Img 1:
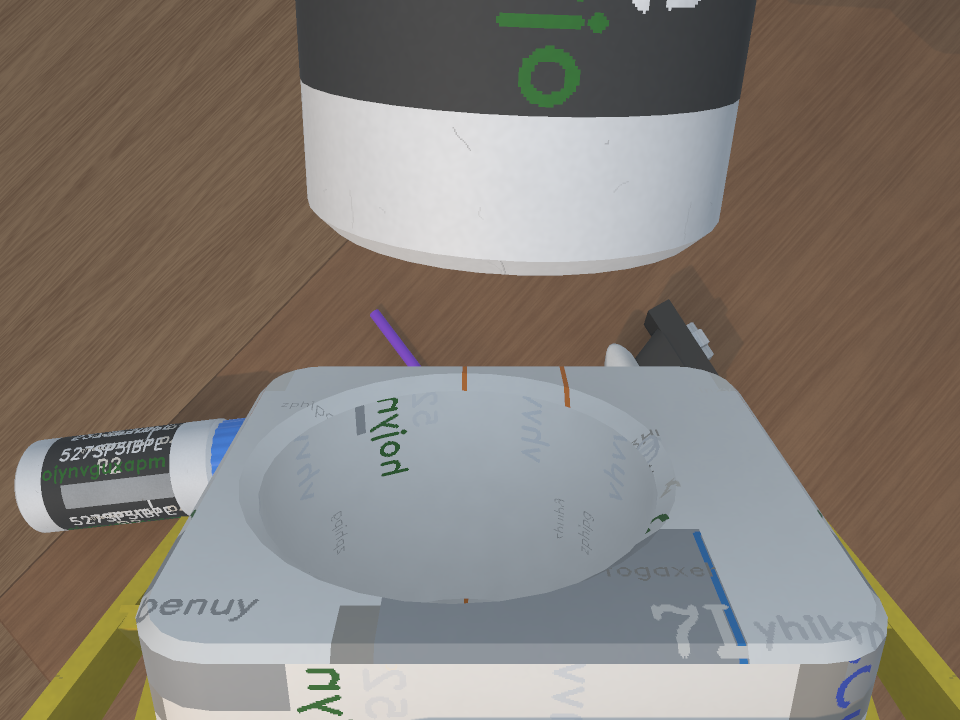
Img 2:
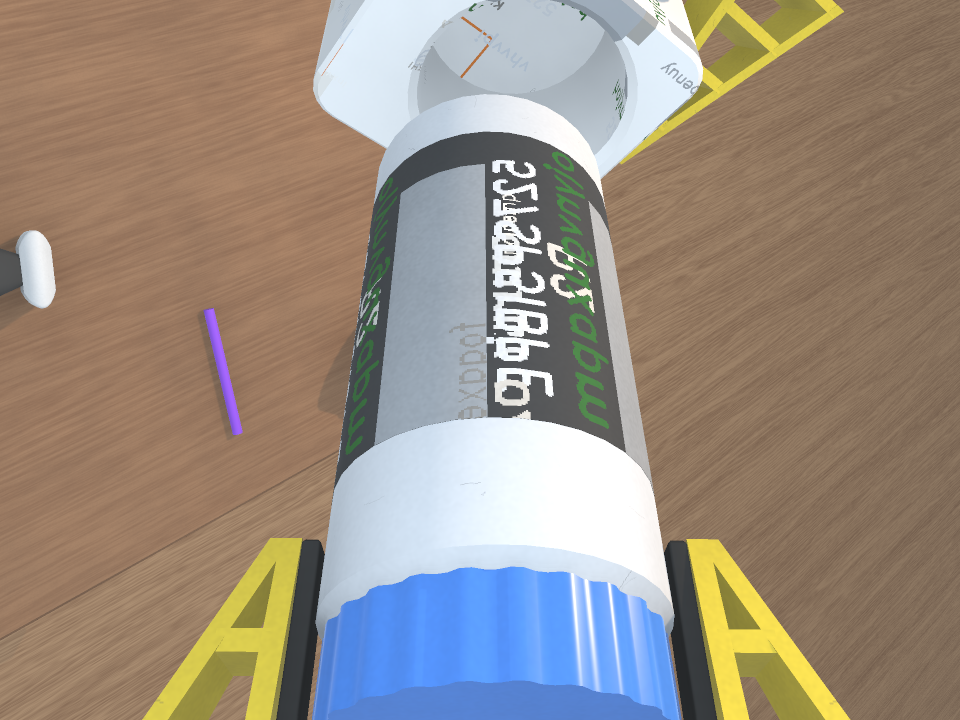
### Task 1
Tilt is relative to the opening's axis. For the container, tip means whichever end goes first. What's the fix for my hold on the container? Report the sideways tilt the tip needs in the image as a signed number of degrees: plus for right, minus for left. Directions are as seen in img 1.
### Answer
2°
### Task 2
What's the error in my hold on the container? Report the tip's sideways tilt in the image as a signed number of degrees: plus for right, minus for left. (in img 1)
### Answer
-2°
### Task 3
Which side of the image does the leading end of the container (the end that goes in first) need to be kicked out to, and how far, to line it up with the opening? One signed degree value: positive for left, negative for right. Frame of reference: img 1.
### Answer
-2°
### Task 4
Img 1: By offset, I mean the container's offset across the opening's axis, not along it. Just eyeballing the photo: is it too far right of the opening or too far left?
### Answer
It's too far right.
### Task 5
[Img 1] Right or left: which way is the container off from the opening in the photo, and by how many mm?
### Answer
Right, 6.2 mm
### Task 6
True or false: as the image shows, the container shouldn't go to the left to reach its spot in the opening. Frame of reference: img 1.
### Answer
False
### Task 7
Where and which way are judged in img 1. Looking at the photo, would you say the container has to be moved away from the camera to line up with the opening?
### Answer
No
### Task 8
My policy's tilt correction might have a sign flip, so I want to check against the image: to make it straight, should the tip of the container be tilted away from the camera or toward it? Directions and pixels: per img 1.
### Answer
The tip should be tilted toward the camera.
